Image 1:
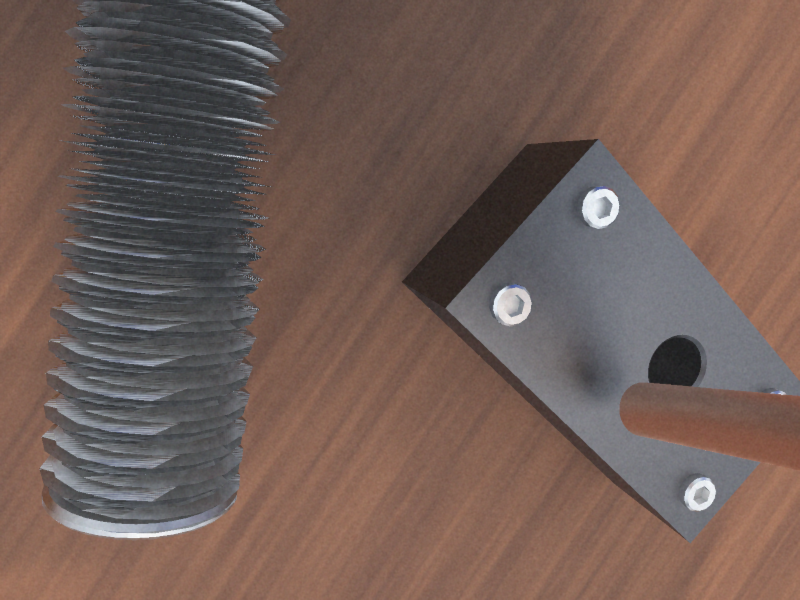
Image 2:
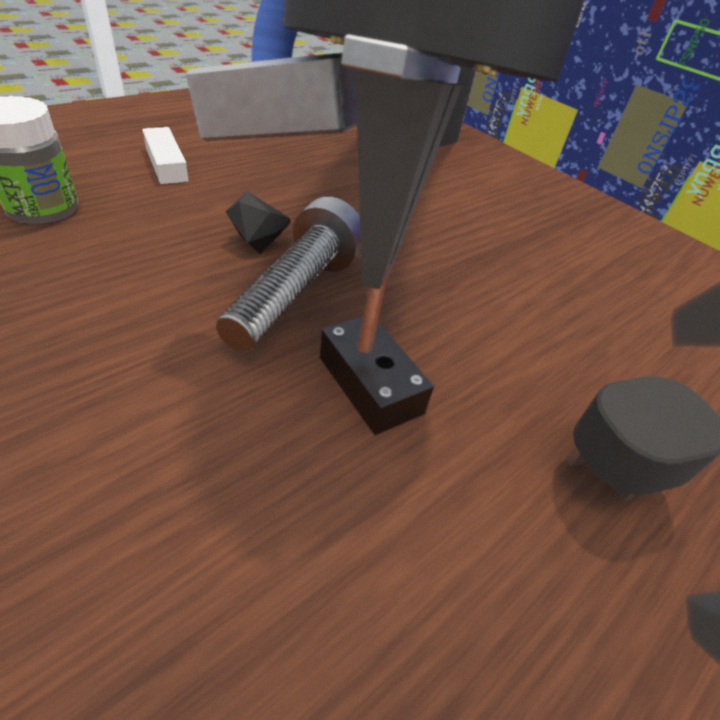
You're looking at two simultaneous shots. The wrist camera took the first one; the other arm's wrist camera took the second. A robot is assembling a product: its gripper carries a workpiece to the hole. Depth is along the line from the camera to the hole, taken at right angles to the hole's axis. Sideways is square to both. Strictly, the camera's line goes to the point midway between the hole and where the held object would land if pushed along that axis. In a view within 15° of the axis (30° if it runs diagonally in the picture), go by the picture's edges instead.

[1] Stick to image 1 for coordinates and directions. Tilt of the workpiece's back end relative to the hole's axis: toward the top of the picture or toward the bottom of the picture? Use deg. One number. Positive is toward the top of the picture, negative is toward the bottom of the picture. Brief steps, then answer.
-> Tip at (641, 408)
20 mm back along its center line: (775, 429)
If it were straight, that would be at (776, 484)
The difference has a component of 49.5 px toward the top of the picture
At about 11.32 px/mm, that's 49.5 / 11.32 = 4.4 mm
Its back end leans asin(4.4 / 20) = 13° that way, so its tip points toward the bottom of the picture
Answer: 13

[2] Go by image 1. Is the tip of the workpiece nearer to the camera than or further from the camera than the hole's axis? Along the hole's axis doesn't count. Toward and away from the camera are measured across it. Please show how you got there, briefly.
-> Image 1: tip at (641, 408), hole at (677, 368)
Image 2: tip at (364, 349), hole at (385, 361)
Let g be the gap along the axis, d the offset away from image 1's camera, and s the offset downward in image 1
s ≈ 6.4 mm
In image 1 it looks -1.7 mm out along the axis: 0.65 g + 0.76 d - 0.04 s = -1.7
In image 2 it looks 3.1 mm out along the axis: 0.71 g - 0.37 d - 0.6 s = 3.1
Solving: g = 6.1 mm, d = -7.1 mm
Answer: Nearer

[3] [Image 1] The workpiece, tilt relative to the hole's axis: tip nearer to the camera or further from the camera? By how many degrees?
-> Further, 7°
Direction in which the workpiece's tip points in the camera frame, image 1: [-0.25, 0.07, 0.97]
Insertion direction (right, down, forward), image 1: [-0.26, -0.18, 0.95]
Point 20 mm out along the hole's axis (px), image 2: (392, 326)
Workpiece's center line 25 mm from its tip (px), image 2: (375, 295)
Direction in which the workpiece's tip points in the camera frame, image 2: [-0.17, 0.84, 0.51]
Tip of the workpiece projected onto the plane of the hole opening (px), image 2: (362, 359)
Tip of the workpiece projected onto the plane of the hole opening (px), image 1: (611, 392)

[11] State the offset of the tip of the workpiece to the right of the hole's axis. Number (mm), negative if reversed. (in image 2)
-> -9.6

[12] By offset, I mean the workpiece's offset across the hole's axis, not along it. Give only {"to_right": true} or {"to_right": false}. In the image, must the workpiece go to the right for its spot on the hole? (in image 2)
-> {"to_right": true}
